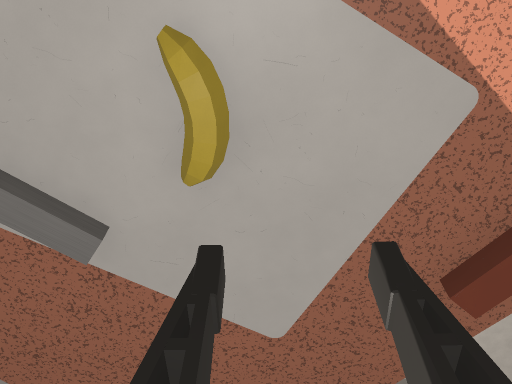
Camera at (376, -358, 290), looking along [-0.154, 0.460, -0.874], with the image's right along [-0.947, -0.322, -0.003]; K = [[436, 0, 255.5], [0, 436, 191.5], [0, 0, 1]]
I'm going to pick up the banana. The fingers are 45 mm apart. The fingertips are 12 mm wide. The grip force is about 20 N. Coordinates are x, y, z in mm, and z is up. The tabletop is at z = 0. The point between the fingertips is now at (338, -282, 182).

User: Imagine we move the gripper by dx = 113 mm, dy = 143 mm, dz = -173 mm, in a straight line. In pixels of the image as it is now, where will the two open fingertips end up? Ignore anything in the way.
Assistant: (45, 223) and (103, 222)

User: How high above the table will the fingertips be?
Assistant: 9 mm

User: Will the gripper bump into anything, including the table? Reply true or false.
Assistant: true
